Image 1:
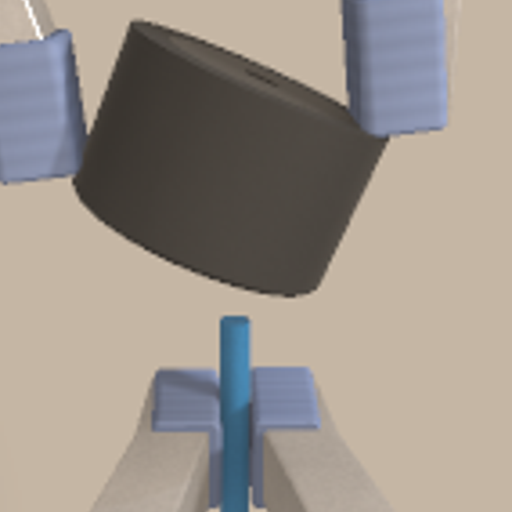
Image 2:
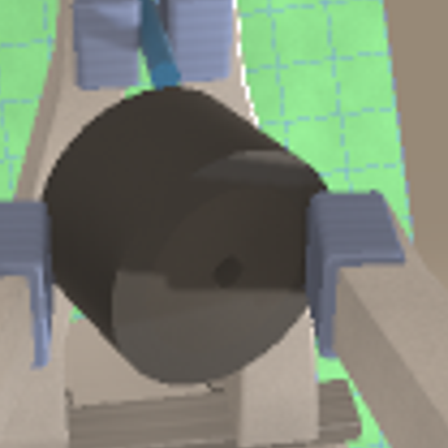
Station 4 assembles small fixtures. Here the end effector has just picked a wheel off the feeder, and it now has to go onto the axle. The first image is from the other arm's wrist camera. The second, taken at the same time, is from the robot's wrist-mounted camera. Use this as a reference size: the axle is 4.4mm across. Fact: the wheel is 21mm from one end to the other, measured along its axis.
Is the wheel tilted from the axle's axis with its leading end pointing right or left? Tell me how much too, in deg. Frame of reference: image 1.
Left, 23 deg
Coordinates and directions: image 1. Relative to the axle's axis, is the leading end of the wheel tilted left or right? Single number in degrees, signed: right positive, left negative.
-23
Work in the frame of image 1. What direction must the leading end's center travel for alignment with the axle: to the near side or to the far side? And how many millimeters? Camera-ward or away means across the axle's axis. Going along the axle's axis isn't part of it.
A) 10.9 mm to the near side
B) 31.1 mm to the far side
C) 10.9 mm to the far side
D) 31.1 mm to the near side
C
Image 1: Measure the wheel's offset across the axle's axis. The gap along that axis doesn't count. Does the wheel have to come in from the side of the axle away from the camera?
No
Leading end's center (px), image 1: (196, 235)
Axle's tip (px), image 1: (234, 320)
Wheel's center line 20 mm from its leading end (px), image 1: (259, 85)
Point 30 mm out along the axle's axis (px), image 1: (234, 102)
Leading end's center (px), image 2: (144, 199)
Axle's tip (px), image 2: (165, 77)
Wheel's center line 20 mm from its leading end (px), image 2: (224, 269)
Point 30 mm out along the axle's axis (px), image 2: (199, 181)
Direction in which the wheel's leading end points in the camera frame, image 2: [-0.53, -0.47, 0.71]
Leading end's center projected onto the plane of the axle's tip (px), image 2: (131, 146)
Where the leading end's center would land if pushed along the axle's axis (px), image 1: (197, 347)
